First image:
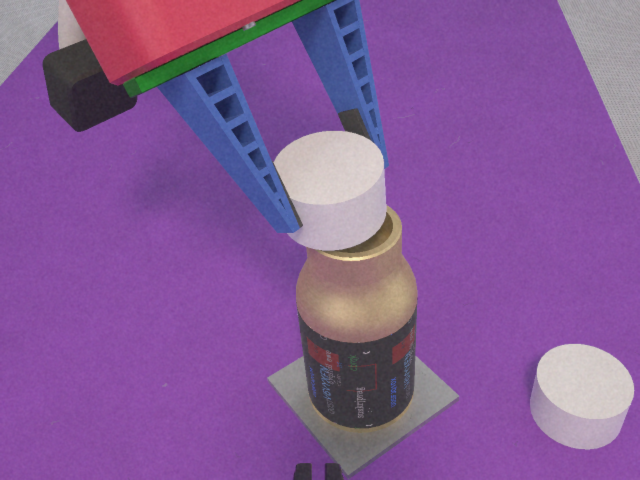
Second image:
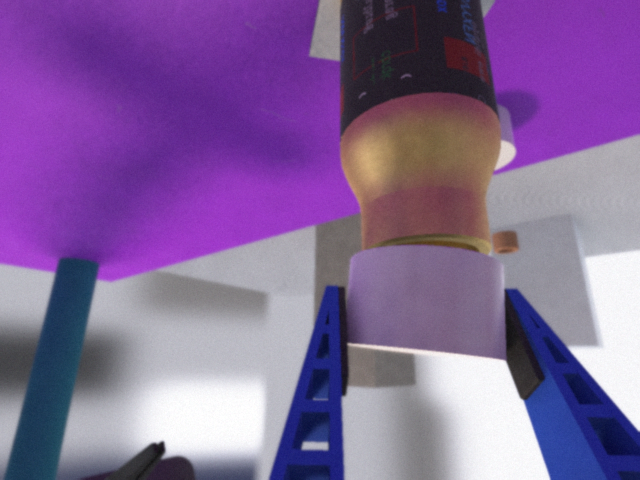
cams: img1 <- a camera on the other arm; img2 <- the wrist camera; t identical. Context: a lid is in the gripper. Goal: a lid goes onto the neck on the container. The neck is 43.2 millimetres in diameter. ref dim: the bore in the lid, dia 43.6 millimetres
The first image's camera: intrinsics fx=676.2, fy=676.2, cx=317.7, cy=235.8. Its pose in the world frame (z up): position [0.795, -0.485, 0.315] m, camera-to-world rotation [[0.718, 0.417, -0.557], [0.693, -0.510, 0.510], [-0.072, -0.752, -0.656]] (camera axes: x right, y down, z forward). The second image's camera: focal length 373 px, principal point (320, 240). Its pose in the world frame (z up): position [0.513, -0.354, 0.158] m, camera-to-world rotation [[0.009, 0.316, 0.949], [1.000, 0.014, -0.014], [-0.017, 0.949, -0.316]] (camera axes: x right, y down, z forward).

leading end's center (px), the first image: (333, 212)
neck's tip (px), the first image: (352, 225)
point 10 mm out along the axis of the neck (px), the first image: (352, 208)
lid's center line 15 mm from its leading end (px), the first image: (330, 186)
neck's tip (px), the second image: (424, 256)
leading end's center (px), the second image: (423, 265)
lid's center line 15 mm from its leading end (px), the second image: (421, 312)
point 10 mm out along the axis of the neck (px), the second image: (426, 284)
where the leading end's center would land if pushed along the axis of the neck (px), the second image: (421, 249)
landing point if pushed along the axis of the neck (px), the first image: (334, 221)
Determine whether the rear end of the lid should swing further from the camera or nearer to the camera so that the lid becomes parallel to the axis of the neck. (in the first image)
further
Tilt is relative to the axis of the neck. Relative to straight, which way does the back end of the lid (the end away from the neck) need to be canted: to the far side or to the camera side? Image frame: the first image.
Far side
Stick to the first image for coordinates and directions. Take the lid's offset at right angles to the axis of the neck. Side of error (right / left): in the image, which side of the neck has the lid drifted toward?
Left
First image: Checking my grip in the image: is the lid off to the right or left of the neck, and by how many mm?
Left, 8.1 mm
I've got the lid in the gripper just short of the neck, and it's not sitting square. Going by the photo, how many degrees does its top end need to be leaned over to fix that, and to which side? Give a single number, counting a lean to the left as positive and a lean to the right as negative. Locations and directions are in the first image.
-2°
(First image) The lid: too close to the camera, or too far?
Too far
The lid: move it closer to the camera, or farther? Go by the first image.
Closer
